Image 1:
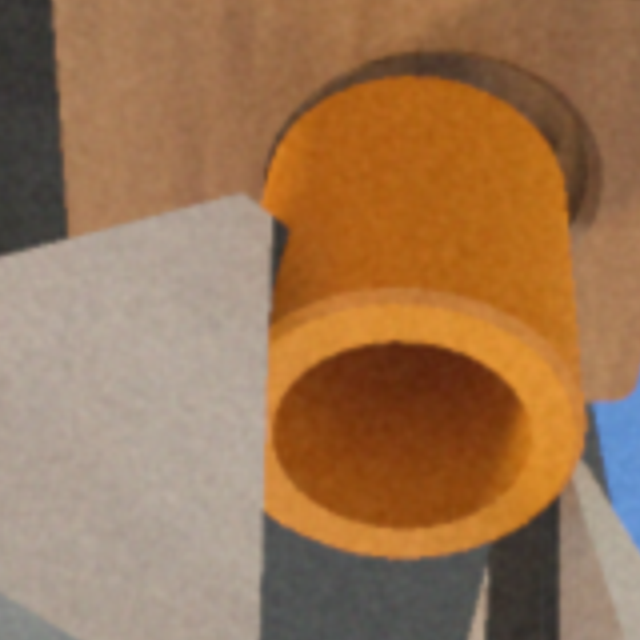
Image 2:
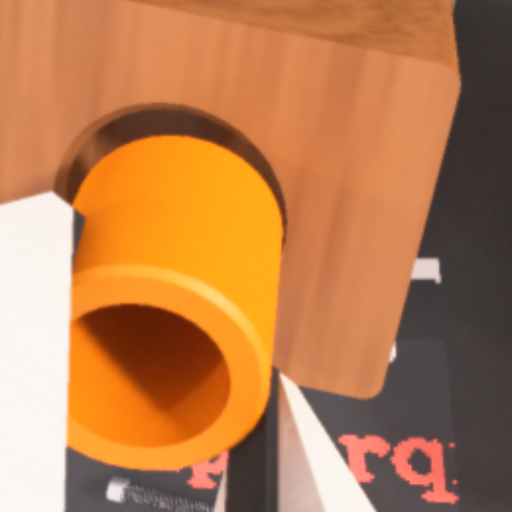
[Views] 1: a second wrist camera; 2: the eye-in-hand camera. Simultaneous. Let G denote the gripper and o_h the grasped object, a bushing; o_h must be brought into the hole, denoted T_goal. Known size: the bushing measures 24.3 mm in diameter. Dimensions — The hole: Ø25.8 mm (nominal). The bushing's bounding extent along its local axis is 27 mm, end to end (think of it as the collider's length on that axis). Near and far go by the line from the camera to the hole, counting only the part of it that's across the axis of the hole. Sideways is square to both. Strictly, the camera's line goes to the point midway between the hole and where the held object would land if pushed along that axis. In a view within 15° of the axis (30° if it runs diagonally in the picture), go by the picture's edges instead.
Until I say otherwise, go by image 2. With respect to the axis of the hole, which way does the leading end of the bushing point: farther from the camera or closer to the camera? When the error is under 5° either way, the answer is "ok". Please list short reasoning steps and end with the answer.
Leading end at [177, 230]
20 mm back along its center line: [151, 333]
If it were straight, that would be at [134, 319]
The difference has a component of 6.3 px farther from the camera
At about 8.44 px/mm, that's 6.3 / 8.44 = 0.7 mm
Its rear end leans asin(0.7 / 20) = 2° that way, so its leading end points closer to the camera
Answer: ok
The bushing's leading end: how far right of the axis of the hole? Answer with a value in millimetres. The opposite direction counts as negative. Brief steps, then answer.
Leading end at [177, 230], hole at [168, 216]
Gap along the axis ≈ 2.5 mm
Pushed straight in, it lands at [182, 221]
Its miss has a component of 14.7 px right
Scale that way ≈ 8.51 px/mm
Offset = 14.7 / 8.51 = 1.7 mm
Answer: 1.7
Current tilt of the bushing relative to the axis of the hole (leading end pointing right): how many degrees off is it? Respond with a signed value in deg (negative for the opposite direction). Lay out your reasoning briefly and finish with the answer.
Leading end at [177, 230]
20 mm back along its center line: [151, 333]
If it were straight, that would be at [134, 319]
The difference has a component of 21.2 px right
At about 10.17 px/mm, that's 21.2 / 10.17 = 2.1 mm
Its rear end leans asin(2.1 / 20) = 6° that way, so its leading end points left
Answer: -6
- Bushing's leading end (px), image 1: [417, 207]
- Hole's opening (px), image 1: [435, 193]
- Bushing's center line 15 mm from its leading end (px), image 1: [409, 324]
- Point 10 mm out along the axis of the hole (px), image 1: [443, 273]
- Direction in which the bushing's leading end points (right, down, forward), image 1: [-0.05, -0.59, 0.81]
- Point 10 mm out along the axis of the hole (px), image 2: [148, 254]
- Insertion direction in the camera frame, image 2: [0.12, -0.43, 0.89]
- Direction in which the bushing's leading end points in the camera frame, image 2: [0.05, -0.50, 0.86]
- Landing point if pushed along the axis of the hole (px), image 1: [415, 188]
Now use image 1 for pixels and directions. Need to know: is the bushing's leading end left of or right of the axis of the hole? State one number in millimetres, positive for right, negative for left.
-1.6
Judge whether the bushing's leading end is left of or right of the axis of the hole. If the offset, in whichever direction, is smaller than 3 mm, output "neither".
neither
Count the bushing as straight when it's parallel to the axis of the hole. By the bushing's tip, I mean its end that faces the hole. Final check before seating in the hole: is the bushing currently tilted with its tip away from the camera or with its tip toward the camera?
It is tilted with its tip 5° away from the camera.
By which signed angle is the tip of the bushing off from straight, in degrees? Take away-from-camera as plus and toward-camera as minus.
+5°
